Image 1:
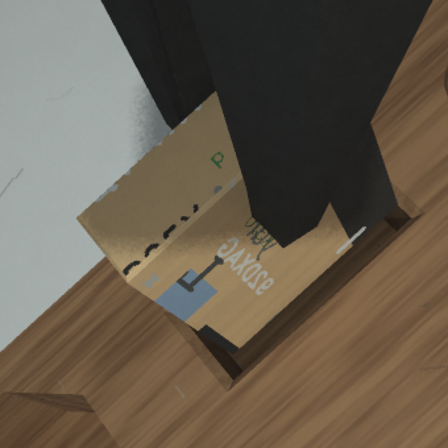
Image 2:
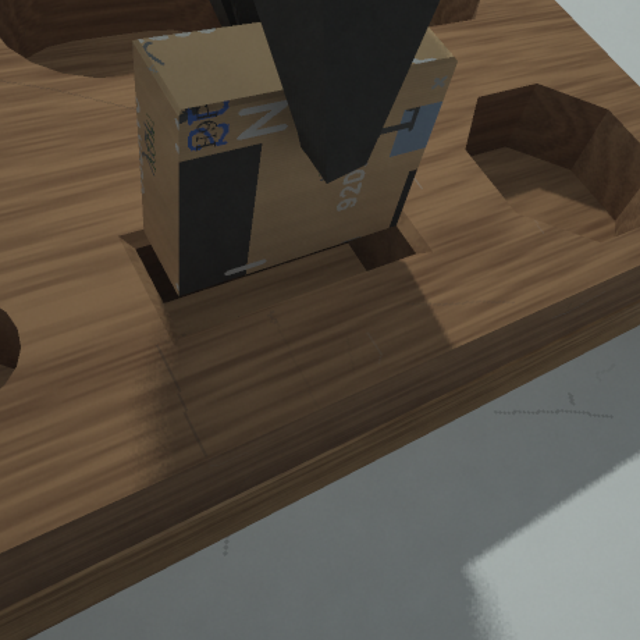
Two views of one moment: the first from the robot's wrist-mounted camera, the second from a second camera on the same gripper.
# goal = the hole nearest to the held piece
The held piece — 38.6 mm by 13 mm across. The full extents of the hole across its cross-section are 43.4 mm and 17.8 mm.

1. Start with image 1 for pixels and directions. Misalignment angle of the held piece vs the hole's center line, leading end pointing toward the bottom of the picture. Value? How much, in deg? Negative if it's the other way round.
0

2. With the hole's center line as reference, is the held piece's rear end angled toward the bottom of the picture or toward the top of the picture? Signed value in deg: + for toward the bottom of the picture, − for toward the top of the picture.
0

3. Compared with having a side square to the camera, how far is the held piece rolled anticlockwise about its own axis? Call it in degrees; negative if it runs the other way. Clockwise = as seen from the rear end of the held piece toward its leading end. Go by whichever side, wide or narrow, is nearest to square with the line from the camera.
5
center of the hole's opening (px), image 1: (289,263)
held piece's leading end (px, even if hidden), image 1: (293,256)
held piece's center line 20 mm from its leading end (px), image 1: (252,202)
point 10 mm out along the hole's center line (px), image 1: (270,239)
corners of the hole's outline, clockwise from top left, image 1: (174,310), (346,154), (410,213), (229,377)
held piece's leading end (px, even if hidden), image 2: (277,230)
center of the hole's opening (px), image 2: (285,244)
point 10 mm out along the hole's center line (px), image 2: (293,204)
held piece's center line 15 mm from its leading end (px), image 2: (288,164)
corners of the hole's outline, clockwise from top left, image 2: (134,241), (368,176), (419,247), (181,330)
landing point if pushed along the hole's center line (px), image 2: (275,241)
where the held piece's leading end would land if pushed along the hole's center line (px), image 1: (298,263)
